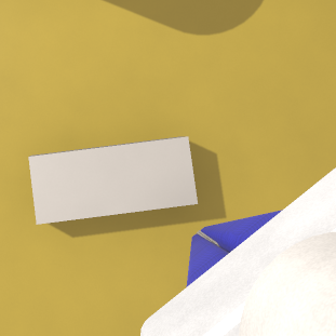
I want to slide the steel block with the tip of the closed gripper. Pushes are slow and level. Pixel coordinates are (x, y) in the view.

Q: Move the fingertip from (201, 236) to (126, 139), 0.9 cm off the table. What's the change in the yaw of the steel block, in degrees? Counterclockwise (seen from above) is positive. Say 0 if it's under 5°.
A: 51

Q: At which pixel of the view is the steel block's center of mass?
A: (111, 178)

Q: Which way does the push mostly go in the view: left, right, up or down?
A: up
